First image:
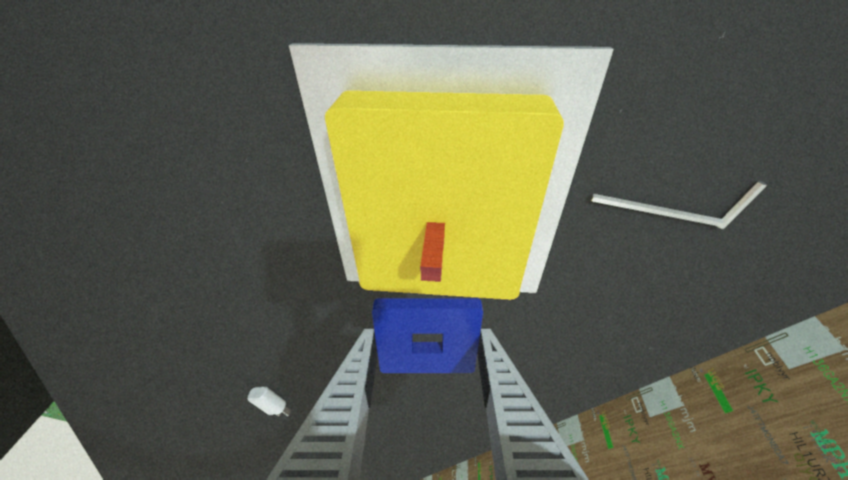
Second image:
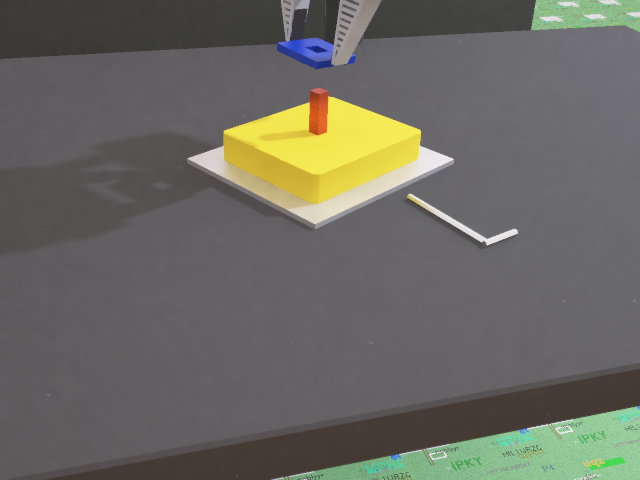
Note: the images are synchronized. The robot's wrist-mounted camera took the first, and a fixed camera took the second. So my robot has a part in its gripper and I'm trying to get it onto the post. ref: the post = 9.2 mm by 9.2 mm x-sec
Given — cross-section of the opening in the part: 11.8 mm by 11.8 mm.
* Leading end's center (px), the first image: [427, 332]
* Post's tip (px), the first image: [430, 274]
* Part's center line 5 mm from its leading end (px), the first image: [427, 343]
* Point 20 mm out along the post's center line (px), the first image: [426, 312]
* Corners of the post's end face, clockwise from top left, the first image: [420, 266], [441, 267], [441, 282], [420, 280]
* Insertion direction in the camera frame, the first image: [0.09, -0.66, 0.75]
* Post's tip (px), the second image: [319, 90]
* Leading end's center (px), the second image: [315, 56]
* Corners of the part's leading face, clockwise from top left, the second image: [275, 50], [315, 44], [355, 63], [315, 69]
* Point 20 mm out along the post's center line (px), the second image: [320, 62]
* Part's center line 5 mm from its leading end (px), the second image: [316, 49]
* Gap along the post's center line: 0.026 m
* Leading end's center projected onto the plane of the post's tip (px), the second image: [314, 92]
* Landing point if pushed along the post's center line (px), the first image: [432, 282]
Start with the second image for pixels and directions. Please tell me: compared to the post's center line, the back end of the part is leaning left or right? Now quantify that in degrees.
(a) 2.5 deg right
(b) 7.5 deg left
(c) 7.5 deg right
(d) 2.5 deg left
c
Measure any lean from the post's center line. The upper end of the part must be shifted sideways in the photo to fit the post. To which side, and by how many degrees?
Left, 7.5°
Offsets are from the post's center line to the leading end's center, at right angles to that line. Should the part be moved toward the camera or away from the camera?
away from the camera
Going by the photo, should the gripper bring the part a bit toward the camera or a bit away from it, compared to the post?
A bit away from the camera, 5 mm.
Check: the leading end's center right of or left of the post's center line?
Left
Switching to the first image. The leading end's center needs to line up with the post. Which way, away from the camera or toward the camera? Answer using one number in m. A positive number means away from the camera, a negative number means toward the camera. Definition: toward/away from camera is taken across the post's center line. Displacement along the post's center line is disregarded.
-0.005
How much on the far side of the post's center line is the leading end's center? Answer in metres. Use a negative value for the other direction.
0.005
